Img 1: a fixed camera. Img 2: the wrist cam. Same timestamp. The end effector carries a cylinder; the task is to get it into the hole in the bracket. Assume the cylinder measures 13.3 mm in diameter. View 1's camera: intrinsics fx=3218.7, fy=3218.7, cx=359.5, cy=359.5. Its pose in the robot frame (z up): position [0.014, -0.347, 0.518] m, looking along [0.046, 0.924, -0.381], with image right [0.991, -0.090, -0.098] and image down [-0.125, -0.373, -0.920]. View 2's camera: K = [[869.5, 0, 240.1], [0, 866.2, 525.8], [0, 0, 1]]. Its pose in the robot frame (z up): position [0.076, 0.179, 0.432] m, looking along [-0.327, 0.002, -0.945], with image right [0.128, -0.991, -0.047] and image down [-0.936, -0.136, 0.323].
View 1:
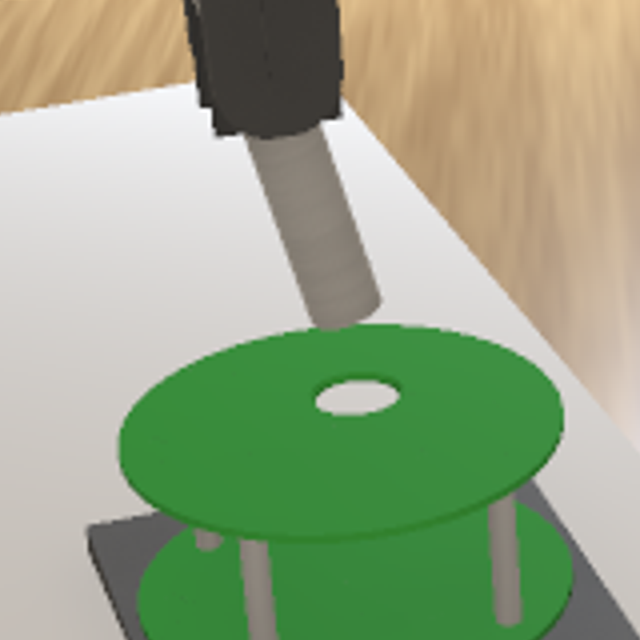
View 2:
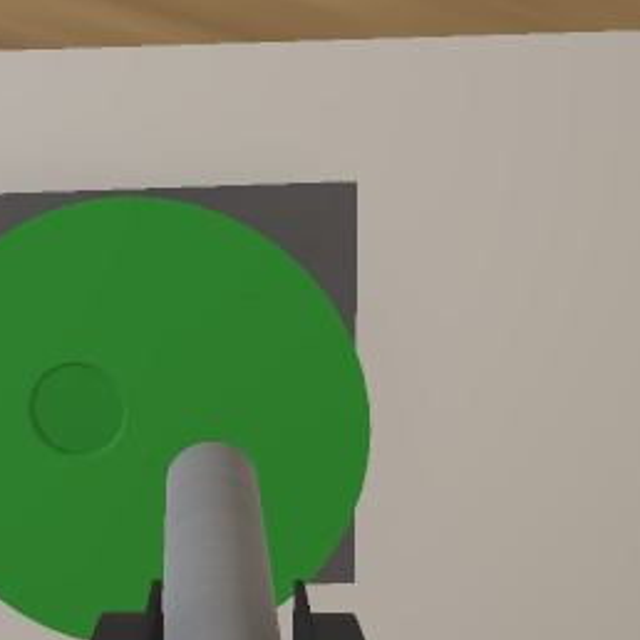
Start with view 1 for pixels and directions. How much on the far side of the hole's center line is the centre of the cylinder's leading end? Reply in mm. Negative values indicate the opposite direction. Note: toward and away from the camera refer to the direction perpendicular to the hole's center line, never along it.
-24.3

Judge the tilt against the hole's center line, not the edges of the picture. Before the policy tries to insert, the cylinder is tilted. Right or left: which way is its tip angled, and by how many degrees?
Right, 12.6 degrees

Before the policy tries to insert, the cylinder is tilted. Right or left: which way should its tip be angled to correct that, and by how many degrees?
Left, 12.6 degrees

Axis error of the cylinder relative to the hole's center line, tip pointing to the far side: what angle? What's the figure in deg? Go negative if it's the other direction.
4.1

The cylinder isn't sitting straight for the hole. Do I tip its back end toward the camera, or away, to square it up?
Away
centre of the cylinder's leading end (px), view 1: x=345, y=308
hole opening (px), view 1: x=356, y=392
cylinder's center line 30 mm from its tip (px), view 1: x=294, y=165
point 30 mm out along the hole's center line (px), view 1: x=343, y=248
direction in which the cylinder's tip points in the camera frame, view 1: [0.29, 0.82, 0.50]
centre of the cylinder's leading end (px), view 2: x=211, y=482
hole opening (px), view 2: x=77, y=411
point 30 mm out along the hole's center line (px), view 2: x=46, y=452
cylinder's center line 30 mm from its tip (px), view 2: x=219, y=604
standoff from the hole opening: 29.3 mm
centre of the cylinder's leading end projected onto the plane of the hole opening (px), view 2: x=212, y=437
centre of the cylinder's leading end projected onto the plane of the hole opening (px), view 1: x=359, y=453

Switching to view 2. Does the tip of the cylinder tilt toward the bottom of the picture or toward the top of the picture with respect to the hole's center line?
up
